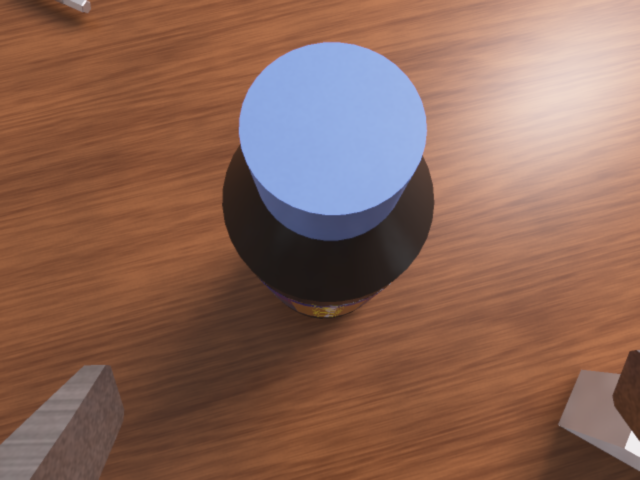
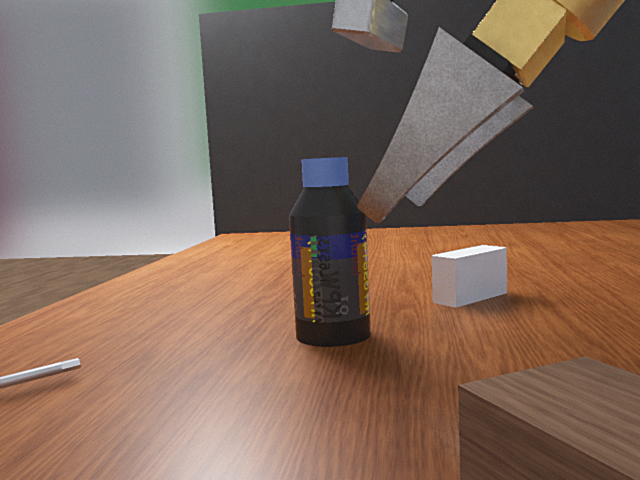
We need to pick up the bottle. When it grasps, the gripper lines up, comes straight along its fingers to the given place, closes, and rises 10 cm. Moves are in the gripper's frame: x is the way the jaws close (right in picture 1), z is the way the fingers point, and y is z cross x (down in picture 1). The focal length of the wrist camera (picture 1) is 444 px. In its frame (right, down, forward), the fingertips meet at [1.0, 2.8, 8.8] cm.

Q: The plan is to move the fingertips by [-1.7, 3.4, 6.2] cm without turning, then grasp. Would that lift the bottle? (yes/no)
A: no
